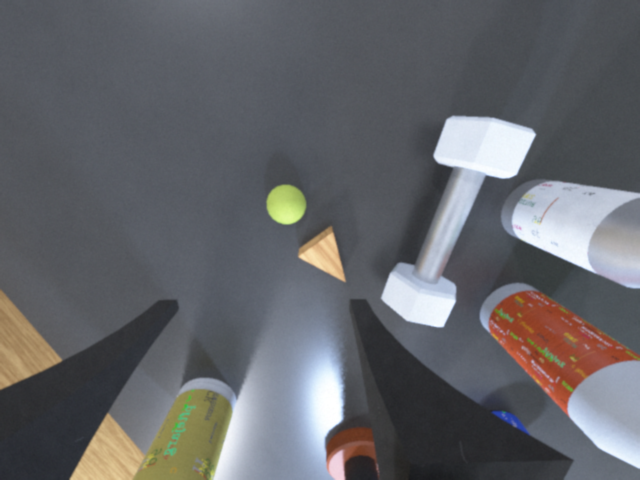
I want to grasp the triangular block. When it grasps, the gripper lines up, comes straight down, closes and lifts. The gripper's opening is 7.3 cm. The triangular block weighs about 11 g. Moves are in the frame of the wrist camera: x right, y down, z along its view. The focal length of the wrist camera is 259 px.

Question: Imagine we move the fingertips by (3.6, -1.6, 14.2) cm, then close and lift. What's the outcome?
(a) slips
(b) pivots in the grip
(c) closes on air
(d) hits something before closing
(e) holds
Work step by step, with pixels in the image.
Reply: Open fingertips: (295, 251) and (369, 251)
Their height above the table: 0.7 cm
Way in: clear.
The fingers overlap it by 1.3 cm from their tips.
Width at the pads: 3.8 cm
Once gripped, the pads press on it about 5° from head-on.
Weight: about 11 g
Center of mass: (325, 253), 0.8 cm horizontally from the middle of where it's gripped
The pads can hold that.
Answer: e
